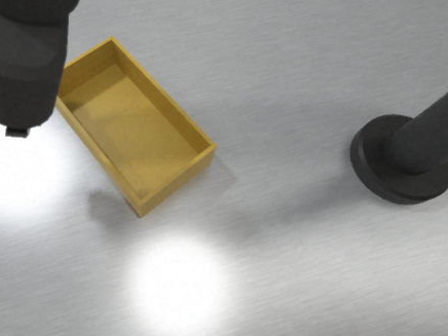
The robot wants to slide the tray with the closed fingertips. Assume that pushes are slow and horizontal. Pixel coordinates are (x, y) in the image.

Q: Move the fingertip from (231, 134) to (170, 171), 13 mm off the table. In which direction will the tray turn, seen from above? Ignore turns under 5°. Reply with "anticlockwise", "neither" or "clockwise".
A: clockwise
